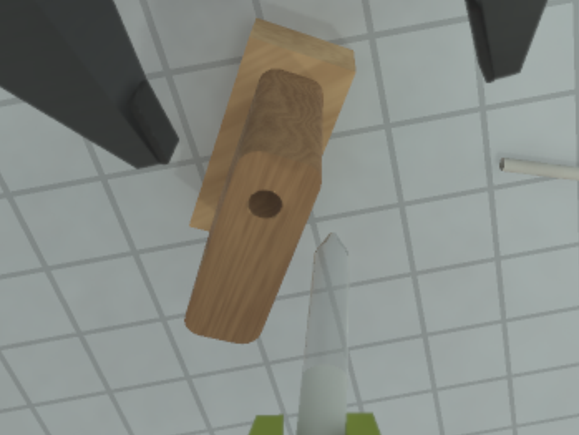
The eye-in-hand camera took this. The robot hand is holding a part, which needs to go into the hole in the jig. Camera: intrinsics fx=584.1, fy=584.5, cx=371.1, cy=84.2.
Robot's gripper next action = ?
Tilt the part's tail end 2° right and 3° closer to the camera, pivoting on its tip. Move the part 17.2 mm left and 4.6 mm farther from the camera. Then slide it straight in.

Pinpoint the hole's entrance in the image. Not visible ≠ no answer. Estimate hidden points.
(264, 205)

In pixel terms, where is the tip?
(332, 235)

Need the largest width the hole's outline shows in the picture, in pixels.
34

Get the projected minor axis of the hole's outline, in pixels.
28

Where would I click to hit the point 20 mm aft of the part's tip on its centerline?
(329, 301)

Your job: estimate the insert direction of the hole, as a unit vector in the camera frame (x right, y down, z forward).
[-0.07, -0.40, 0.91]

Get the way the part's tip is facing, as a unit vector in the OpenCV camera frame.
[-0.02, -0.45, 0.90]

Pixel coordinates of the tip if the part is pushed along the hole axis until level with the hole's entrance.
(332, 194)
